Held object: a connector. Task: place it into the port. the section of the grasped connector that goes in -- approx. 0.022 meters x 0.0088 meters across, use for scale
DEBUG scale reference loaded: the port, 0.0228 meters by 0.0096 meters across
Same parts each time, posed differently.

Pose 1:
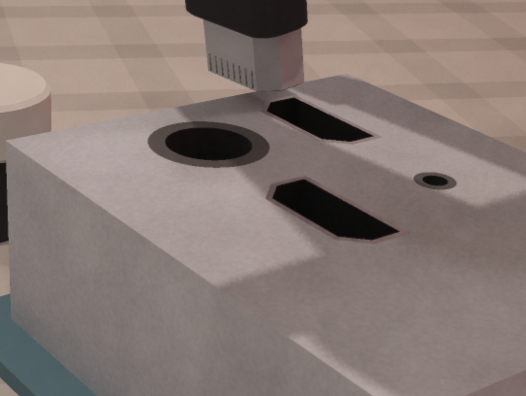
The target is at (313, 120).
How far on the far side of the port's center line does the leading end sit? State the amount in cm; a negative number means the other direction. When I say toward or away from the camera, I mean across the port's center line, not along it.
+1.37
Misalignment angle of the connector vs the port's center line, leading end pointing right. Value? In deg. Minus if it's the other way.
+8
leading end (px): (250, 75)
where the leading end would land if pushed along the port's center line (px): (249, 90)
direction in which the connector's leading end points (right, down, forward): [0.08, 0.85, 0.52]

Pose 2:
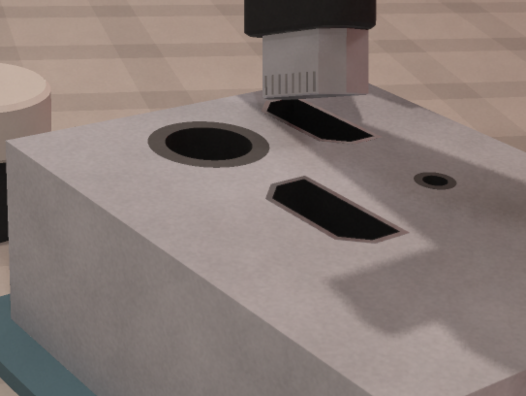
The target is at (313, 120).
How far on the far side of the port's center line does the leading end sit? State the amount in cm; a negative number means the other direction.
-0.16
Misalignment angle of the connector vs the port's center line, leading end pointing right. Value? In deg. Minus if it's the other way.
+6
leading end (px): (308, 96)
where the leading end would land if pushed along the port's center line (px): (305, 123)
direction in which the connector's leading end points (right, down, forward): [0.00, 0.99, 0.11]

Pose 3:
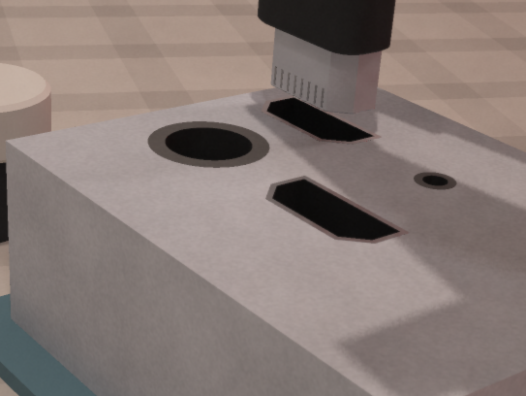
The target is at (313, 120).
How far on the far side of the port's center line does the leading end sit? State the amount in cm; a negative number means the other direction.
0.00
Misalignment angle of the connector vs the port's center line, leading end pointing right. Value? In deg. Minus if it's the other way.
0
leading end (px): (315, 94)
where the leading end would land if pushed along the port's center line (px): (313, 120)
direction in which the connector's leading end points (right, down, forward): [-0.07, 0.88, 0.48]

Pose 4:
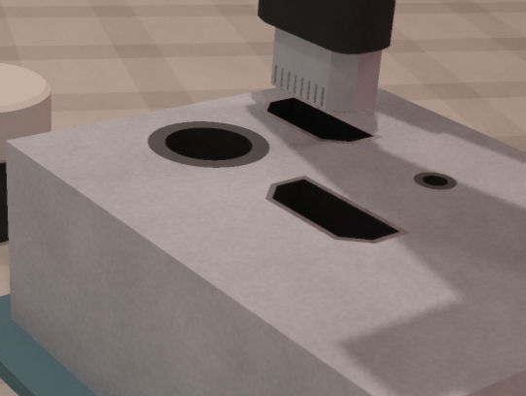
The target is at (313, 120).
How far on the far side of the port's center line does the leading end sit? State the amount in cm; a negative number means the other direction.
0.00
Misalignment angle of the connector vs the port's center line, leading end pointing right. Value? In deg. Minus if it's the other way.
0
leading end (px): (316, 93)
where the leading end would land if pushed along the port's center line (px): (313, 120)
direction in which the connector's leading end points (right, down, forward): [-0.07, 0.88, 0.48]

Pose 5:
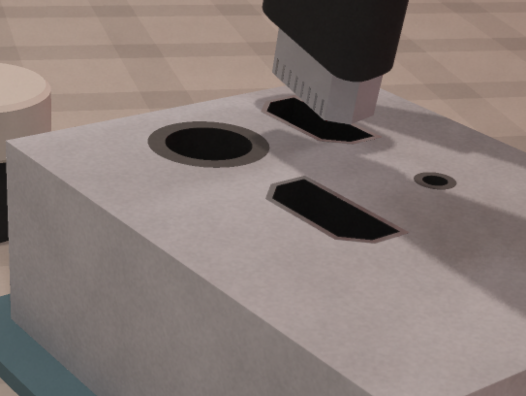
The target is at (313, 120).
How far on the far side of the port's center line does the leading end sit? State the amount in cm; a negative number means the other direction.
0.00
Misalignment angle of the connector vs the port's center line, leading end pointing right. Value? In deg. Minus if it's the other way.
-4
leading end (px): (316, 89)
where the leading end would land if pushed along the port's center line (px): (313, 120)
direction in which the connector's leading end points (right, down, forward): [-0.11, 0.68, 0.72]
